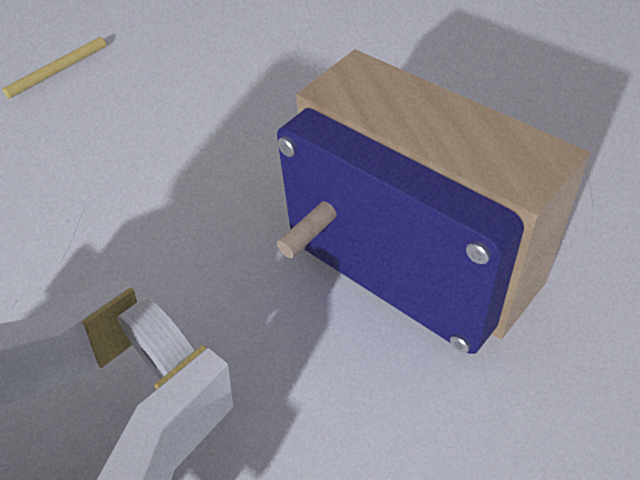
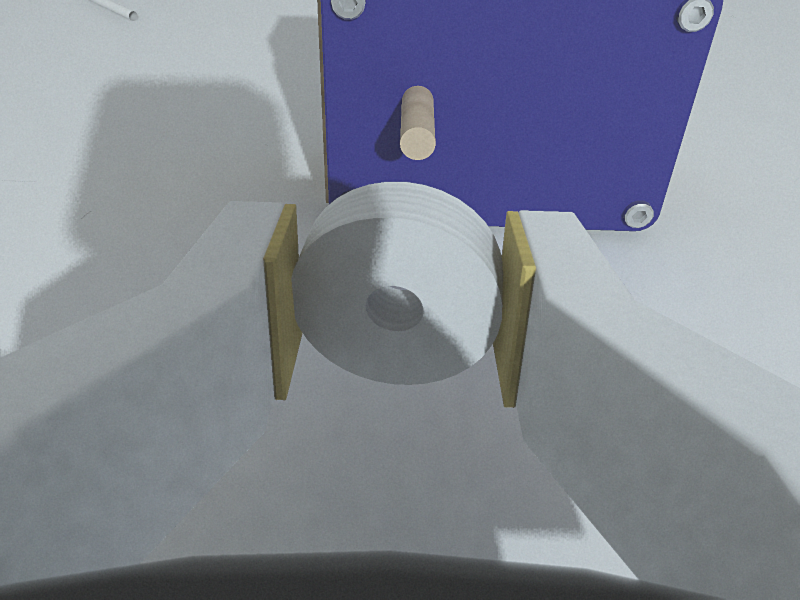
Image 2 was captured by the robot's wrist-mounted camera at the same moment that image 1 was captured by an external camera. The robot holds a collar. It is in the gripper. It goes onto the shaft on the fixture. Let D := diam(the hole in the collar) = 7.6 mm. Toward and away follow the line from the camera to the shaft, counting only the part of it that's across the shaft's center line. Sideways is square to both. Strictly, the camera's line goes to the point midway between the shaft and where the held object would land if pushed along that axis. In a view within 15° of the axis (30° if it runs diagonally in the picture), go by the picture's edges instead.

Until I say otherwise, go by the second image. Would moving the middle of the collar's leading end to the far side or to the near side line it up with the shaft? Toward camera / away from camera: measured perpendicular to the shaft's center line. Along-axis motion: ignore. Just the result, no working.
far side
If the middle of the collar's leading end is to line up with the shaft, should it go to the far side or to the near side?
far side
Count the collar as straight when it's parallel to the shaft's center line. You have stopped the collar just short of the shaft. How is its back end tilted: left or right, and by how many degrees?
Left, 6°
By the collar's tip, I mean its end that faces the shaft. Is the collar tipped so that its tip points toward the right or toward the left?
Its tip points toward the right.
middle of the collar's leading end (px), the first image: [175, 337]
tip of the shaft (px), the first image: [285, 249]
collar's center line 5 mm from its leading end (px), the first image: [160, 348]
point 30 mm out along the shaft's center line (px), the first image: [213, 315]
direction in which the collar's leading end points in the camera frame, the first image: [0.73, -0.56, 0.39]
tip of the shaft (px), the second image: [417, 143]
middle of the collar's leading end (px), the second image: [402, 268]
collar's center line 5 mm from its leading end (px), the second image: [398, 290]
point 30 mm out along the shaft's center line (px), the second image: [418, 230]
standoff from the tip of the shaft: 42 mm
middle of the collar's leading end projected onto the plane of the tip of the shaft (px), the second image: [406, 137]
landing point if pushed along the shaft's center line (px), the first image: [279, 243]
